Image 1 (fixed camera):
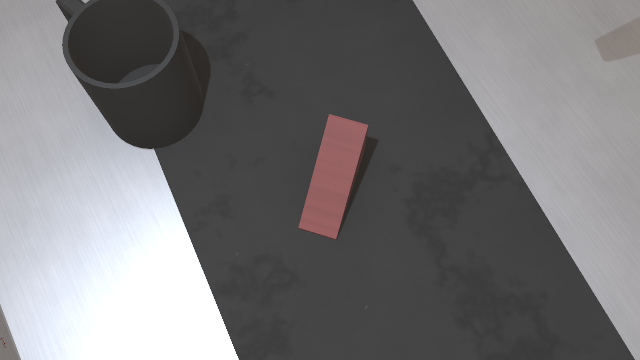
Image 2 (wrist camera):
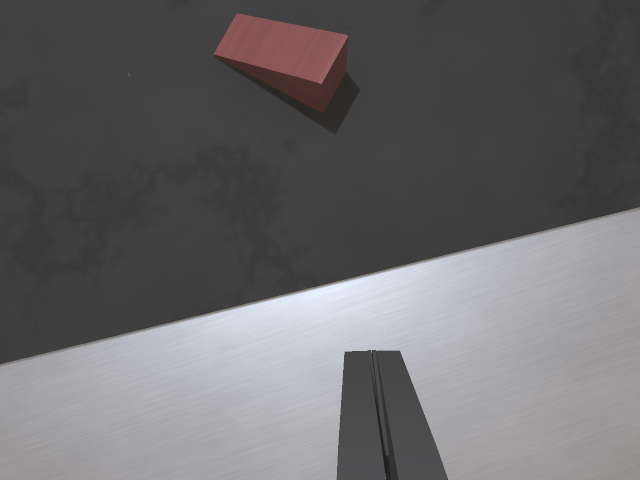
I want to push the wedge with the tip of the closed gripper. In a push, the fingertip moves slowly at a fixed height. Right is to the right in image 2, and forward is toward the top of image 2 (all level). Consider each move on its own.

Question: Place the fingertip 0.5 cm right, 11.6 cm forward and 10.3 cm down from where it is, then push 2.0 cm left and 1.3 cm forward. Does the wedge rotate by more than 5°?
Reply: No

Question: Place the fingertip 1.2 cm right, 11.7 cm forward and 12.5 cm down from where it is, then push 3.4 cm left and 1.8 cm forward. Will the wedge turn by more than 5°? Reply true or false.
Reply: false

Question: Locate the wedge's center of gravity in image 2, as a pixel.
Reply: [293, 61]

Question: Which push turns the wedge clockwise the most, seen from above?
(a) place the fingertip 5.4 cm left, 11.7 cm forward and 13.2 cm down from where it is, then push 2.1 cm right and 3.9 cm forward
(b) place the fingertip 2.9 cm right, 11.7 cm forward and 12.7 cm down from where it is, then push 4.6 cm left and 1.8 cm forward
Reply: (a)

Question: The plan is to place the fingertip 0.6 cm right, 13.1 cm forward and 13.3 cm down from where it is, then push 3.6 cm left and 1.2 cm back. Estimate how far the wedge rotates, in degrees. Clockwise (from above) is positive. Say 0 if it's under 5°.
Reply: 28

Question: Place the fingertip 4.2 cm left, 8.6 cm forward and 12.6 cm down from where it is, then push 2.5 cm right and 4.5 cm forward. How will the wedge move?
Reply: It slides, and turns counterclockwise by about 20° (seen from above).

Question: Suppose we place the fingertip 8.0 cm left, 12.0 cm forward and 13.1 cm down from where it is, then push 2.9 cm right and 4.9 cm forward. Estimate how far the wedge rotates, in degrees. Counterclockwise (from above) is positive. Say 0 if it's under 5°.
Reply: -44
